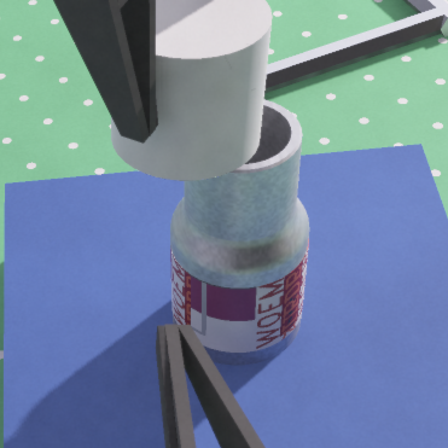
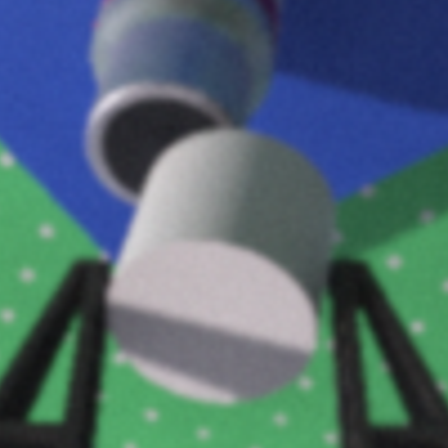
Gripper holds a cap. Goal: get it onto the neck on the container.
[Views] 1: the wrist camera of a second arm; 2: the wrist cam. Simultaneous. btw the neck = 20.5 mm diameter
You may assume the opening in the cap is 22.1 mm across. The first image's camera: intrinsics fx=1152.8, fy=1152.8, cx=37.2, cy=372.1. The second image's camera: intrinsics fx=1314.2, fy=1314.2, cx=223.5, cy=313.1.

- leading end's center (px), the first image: (185, 136)
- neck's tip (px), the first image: (242, 132)
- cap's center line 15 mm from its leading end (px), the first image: (188, 58)
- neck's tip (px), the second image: (164, 151)
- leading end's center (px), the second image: (240, 210)
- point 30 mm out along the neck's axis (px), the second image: (133, 305)
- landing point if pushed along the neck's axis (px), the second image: (243, 189)
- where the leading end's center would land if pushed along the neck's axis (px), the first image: (185, 157)
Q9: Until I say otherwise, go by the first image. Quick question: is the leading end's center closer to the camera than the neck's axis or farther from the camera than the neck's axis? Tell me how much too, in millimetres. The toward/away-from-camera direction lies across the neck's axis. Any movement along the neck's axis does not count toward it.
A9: 6 mm closer
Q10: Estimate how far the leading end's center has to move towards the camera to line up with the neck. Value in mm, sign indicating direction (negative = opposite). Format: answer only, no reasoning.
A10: -6
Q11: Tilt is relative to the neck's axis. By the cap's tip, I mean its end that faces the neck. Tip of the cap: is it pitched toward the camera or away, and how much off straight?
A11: Toward, 4°
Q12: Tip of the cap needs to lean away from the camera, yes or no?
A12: Yes
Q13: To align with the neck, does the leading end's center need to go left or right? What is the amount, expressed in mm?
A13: 10 mm right
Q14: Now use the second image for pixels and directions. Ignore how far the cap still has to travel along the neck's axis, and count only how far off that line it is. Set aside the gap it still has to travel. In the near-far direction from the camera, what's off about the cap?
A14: It's too far from the camera.
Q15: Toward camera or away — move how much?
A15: 4 mm toward the camera.
